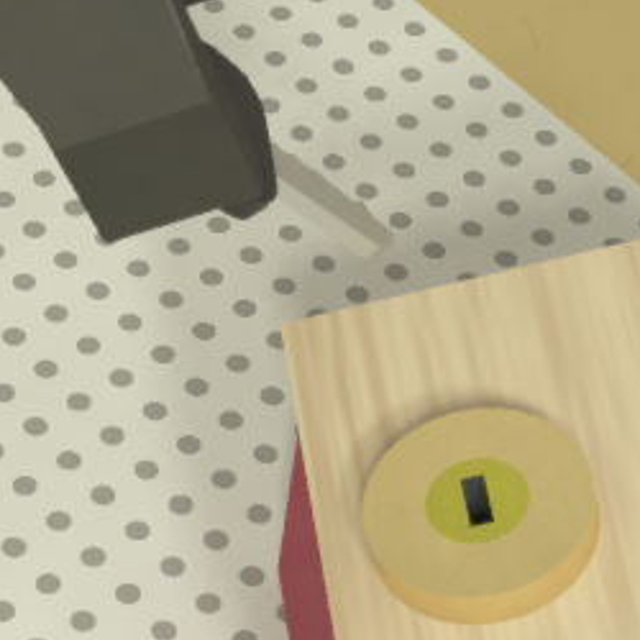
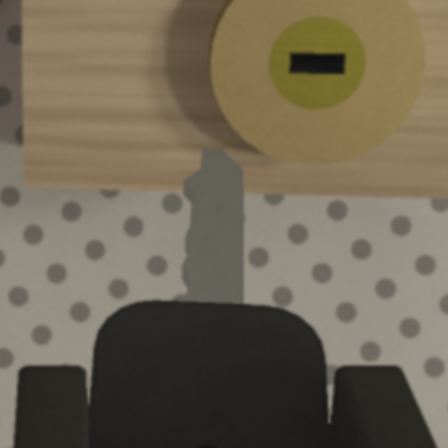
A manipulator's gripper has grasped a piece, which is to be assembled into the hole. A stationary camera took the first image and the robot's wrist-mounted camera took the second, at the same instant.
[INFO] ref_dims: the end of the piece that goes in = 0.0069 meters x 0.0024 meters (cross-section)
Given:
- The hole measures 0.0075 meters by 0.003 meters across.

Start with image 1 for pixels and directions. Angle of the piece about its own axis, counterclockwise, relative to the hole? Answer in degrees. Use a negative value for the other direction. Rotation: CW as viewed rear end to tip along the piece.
0
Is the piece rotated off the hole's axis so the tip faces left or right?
Right
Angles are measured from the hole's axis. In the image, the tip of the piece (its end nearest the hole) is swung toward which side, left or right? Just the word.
right
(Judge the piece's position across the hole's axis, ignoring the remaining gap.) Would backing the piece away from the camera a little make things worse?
Yes
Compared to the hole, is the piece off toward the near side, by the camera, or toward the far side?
Toward the far side, 15 mm.
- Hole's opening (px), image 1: [477, 500]
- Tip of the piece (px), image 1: [385, 243]
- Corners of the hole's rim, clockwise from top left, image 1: [460, 479], [483, 474], [494, 522], [470, 527]
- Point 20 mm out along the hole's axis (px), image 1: [453, 400]
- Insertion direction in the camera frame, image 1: [0.23, 0.58, 0.78]
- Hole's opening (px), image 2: [317, 63]
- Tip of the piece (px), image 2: [211, 155]
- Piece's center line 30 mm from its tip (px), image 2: [207, 385]
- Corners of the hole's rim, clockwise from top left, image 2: [289, 52], [346, 53], [344, 74], [288, 73]
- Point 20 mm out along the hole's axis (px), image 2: [335, 99]
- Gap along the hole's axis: 33 mm
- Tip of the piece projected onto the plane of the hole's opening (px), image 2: [204, 87]
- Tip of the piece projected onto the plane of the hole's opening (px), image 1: [428, 413]
